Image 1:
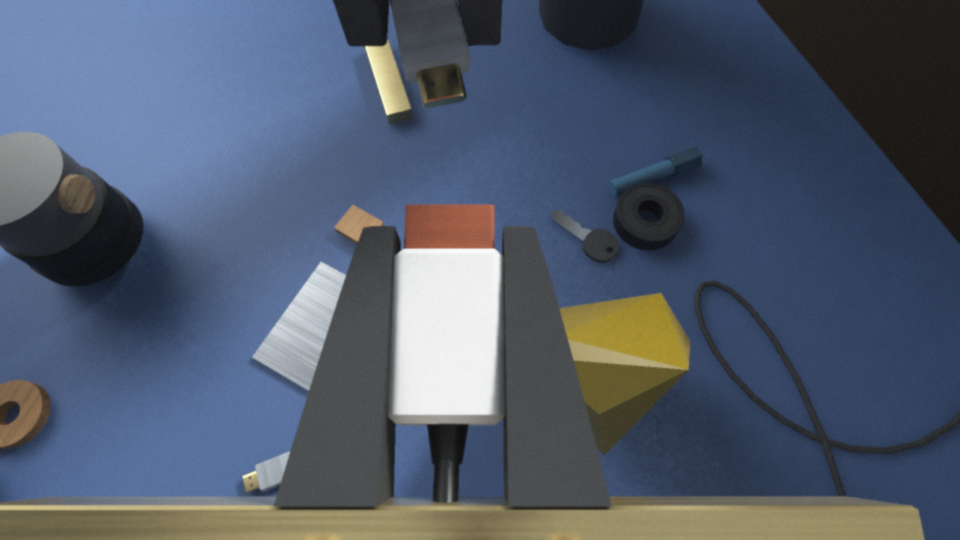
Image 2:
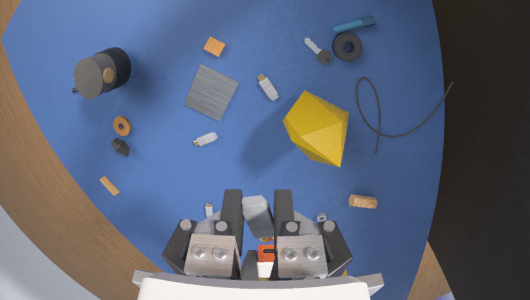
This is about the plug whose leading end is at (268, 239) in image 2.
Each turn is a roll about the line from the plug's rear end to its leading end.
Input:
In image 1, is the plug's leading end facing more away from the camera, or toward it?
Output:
Toward

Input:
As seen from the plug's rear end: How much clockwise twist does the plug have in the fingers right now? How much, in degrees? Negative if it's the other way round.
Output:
0.0
